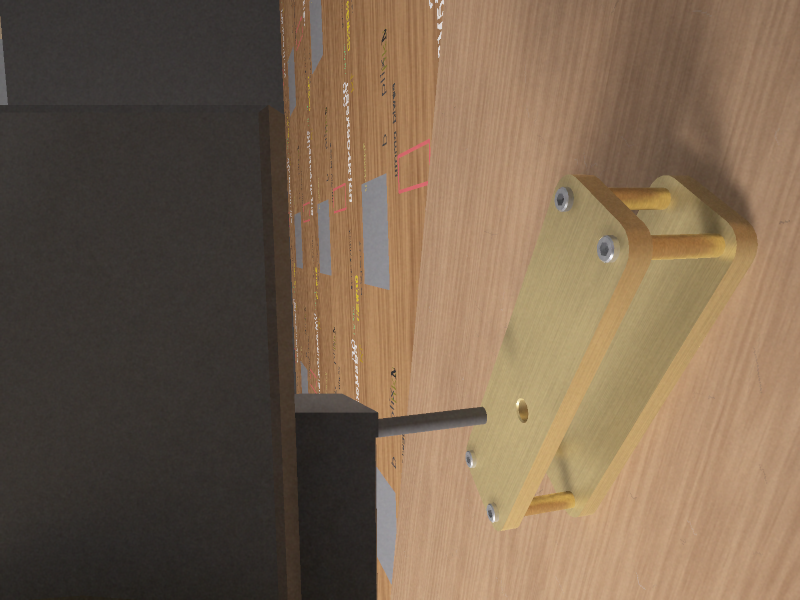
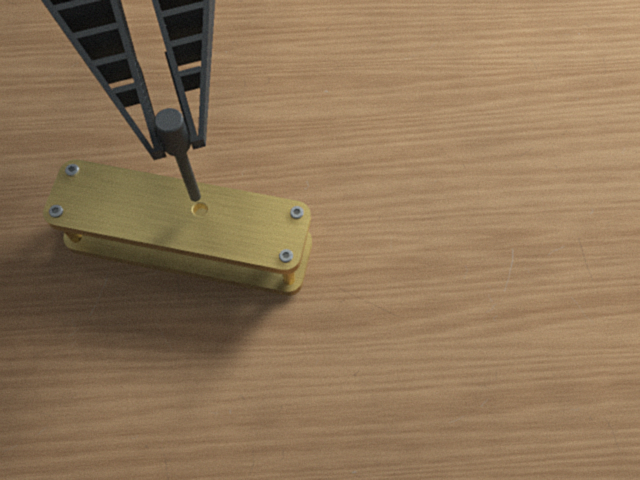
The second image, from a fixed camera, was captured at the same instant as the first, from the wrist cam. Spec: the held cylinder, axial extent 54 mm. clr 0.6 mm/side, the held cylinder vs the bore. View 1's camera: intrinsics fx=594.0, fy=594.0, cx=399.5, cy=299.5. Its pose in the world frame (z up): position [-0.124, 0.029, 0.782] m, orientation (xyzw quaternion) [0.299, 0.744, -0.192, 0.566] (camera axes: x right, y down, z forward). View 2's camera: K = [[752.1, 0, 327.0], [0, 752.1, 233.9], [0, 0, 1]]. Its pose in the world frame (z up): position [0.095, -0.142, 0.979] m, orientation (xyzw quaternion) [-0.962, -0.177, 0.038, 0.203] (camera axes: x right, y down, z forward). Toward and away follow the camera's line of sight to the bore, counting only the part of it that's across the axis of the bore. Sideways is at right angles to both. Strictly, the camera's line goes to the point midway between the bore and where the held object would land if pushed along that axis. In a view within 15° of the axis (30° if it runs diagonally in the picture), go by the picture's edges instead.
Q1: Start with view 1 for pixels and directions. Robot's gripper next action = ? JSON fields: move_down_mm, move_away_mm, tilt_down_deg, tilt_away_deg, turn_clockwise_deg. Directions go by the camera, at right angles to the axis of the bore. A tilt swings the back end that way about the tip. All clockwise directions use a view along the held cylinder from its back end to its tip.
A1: {"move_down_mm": 0.0, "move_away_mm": 0.0, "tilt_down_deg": 0, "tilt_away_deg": 0, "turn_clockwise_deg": 0}
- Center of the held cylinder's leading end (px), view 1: [483, 415]
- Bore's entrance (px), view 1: [522, 410]
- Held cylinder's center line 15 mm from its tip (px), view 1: [427, 422]
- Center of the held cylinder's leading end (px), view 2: [195, 196]
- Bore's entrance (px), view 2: [199, 209]
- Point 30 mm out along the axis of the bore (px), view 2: [186, 172]
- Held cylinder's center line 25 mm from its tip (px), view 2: [184, 164]
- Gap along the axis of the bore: 11.0 mm
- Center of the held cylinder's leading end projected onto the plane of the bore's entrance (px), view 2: [199, 209]
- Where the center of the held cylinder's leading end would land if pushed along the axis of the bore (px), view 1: [522, 410]
